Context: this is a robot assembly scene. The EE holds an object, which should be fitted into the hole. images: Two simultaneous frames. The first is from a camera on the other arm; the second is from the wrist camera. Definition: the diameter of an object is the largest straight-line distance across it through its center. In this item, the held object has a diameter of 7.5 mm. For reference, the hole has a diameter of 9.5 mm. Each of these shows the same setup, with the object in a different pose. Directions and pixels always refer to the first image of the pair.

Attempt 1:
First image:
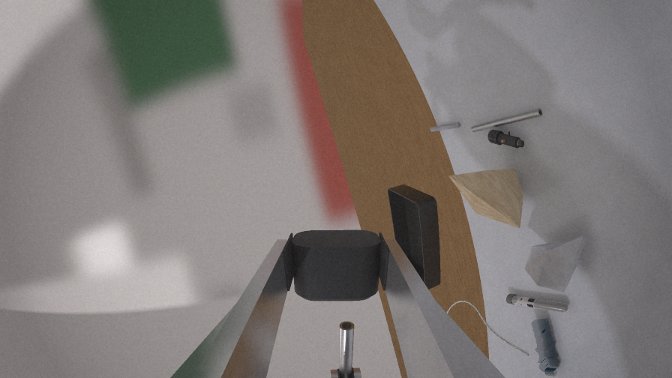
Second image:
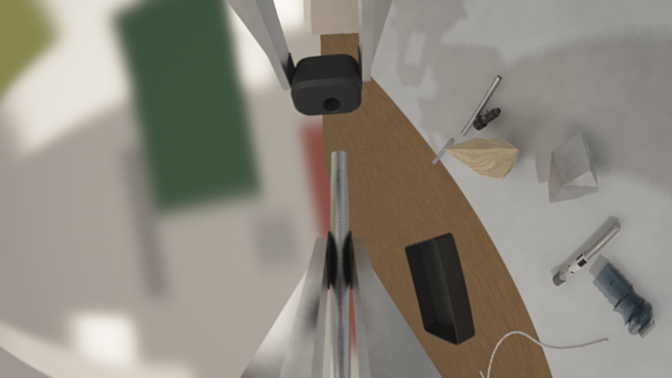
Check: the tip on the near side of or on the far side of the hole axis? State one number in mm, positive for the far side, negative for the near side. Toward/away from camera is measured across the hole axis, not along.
6

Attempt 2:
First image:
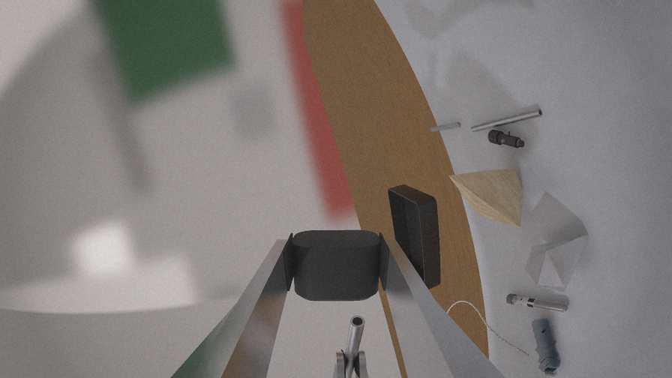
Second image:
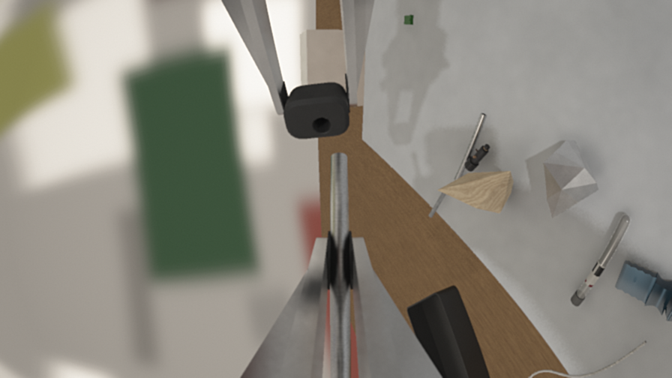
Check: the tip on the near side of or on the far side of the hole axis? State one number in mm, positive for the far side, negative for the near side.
5

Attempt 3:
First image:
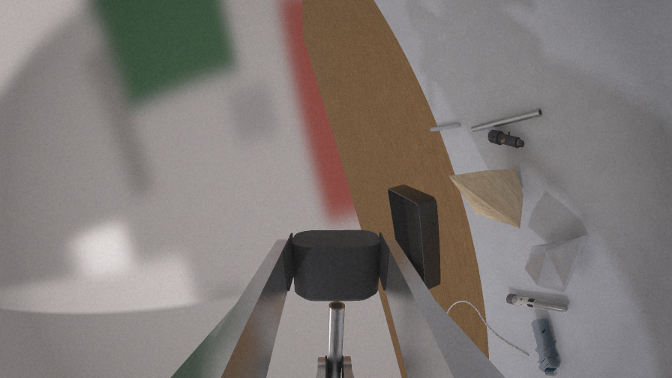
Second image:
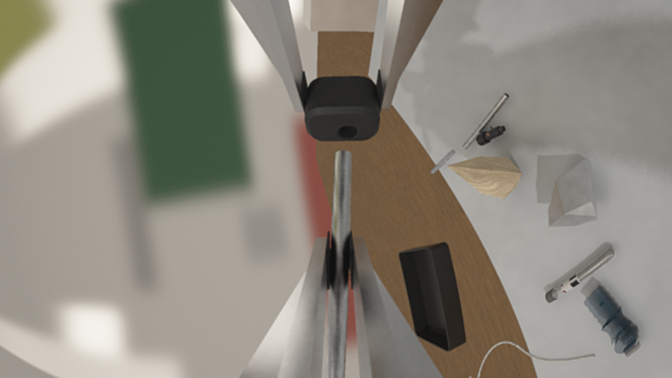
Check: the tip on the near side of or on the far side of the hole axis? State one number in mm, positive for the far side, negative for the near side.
1

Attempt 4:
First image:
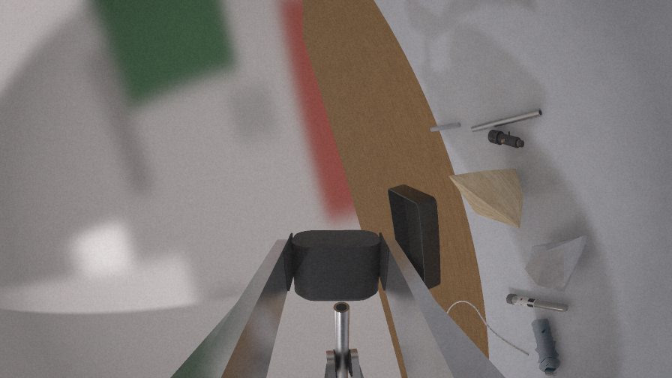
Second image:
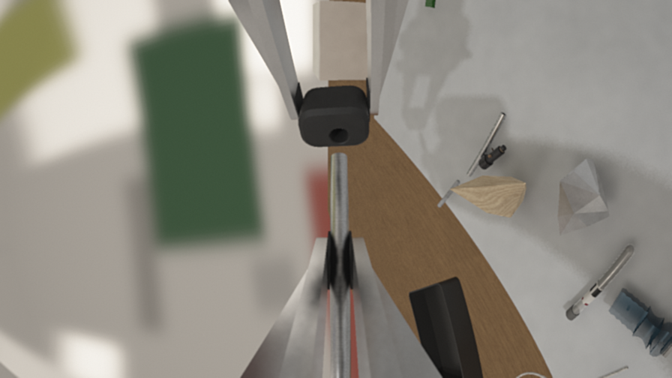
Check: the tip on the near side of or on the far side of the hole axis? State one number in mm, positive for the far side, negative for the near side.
2

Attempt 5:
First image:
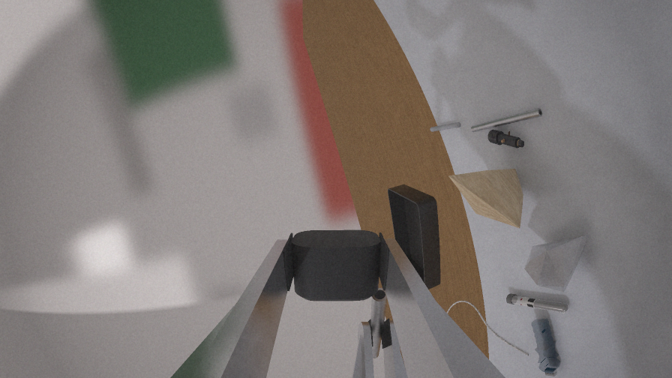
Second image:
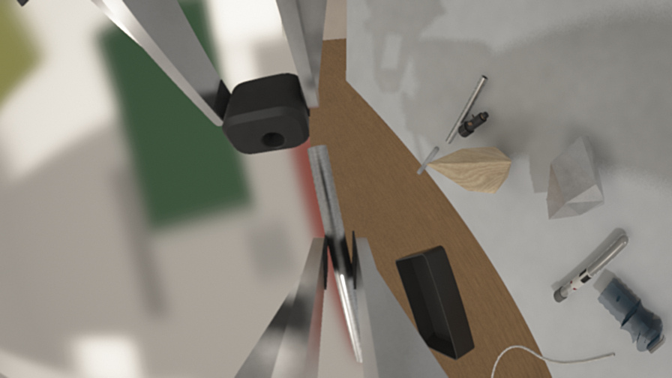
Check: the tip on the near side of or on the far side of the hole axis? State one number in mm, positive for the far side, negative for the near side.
3
